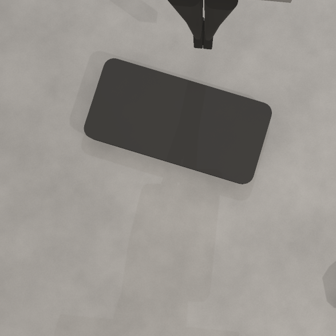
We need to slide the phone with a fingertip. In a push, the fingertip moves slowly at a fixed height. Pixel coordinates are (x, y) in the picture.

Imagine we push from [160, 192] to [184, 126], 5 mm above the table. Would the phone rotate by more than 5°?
Yes
